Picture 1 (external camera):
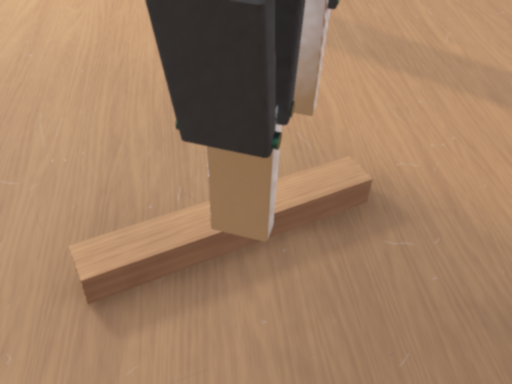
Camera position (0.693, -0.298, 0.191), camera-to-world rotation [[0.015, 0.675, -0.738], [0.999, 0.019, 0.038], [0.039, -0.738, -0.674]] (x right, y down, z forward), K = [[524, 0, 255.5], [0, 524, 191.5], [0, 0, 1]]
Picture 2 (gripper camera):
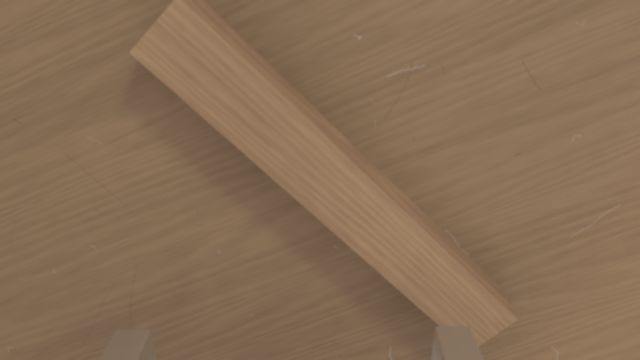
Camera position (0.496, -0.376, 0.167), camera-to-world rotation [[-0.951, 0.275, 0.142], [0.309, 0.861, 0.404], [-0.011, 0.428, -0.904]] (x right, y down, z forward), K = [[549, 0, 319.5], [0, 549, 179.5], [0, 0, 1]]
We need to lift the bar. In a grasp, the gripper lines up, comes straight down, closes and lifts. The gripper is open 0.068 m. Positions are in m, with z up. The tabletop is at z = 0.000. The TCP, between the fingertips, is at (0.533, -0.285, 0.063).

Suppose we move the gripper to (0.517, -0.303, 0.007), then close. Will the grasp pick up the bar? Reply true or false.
true
